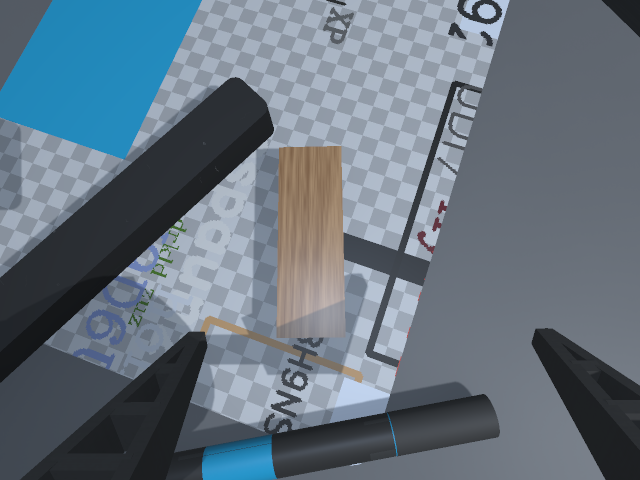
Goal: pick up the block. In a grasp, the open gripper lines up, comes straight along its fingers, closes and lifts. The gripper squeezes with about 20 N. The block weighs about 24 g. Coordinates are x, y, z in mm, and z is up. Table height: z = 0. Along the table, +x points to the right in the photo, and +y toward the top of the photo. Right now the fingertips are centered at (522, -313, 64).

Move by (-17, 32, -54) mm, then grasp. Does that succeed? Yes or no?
Yes
